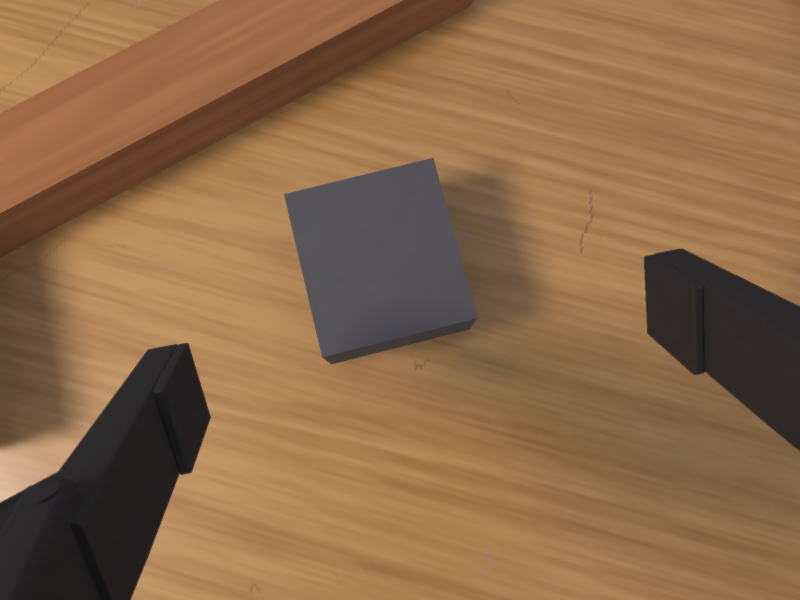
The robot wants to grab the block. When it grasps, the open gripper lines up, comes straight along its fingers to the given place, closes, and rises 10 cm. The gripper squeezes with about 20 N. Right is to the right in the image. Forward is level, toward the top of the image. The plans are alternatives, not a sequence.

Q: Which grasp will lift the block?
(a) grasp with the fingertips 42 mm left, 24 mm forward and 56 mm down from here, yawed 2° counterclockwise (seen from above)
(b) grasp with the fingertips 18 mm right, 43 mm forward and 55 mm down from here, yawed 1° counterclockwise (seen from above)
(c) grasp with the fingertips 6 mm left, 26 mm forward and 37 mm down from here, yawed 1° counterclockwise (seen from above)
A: (c)

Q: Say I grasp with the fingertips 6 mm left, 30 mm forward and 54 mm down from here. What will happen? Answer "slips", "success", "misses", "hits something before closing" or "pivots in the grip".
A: success

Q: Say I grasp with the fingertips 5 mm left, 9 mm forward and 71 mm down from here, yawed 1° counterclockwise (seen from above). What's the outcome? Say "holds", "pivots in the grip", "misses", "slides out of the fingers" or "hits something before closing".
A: hits something before closing

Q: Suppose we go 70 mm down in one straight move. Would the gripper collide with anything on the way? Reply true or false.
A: true
